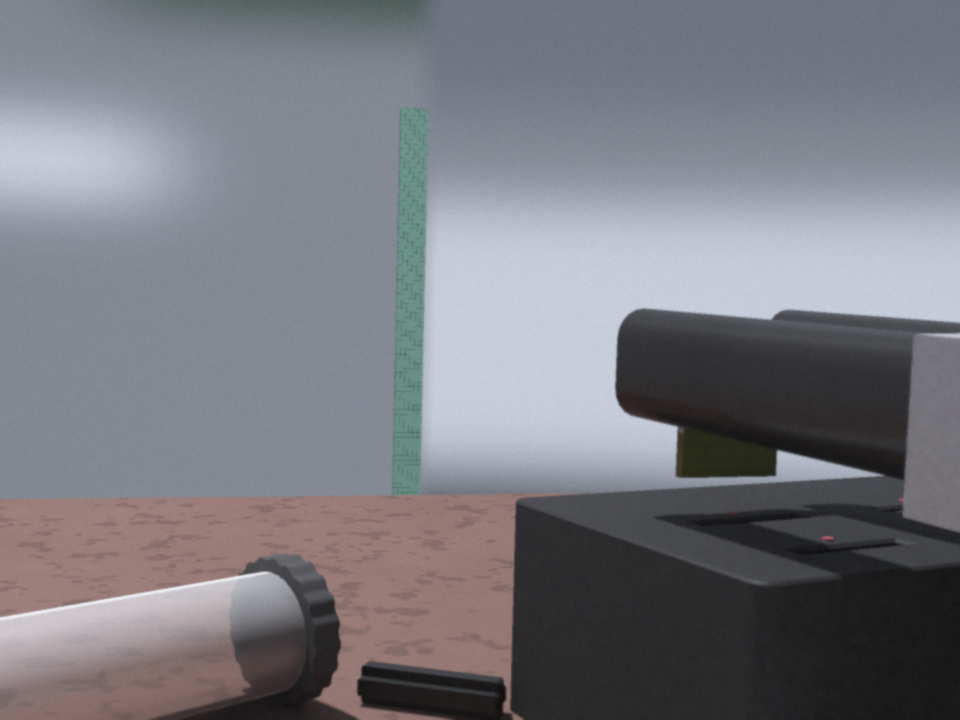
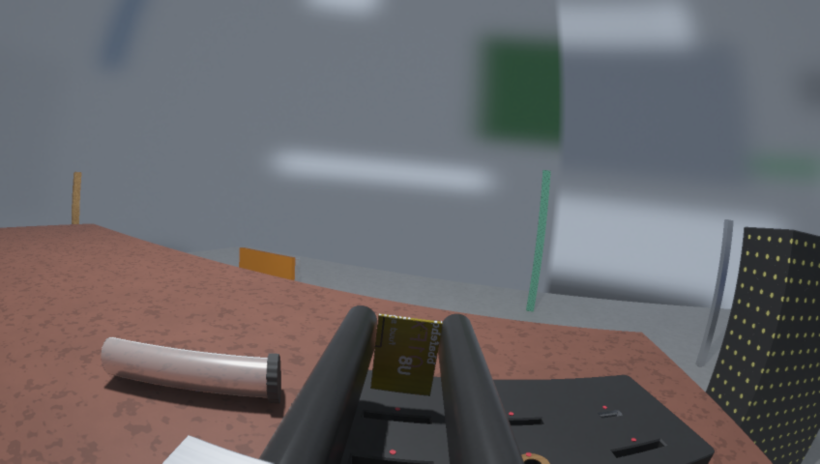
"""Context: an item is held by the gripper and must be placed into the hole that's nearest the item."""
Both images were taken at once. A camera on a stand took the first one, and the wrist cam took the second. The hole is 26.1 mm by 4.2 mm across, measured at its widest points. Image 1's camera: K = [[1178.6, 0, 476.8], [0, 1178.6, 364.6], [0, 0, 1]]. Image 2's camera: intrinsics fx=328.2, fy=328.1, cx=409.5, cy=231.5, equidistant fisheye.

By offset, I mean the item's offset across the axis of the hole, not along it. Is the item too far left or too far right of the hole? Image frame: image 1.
left
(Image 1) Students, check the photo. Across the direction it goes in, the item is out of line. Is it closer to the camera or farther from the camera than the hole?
Farther
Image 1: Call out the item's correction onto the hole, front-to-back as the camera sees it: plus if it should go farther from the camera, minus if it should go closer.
-6.7 mm
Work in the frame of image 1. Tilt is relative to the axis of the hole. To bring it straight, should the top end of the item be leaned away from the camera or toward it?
Lean it 3 degrees toward the camera.
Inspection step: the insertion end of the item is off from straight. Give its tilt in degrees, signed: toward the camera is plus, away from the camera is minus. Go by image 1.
3°
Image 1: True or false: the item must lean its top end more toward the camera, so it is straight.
True
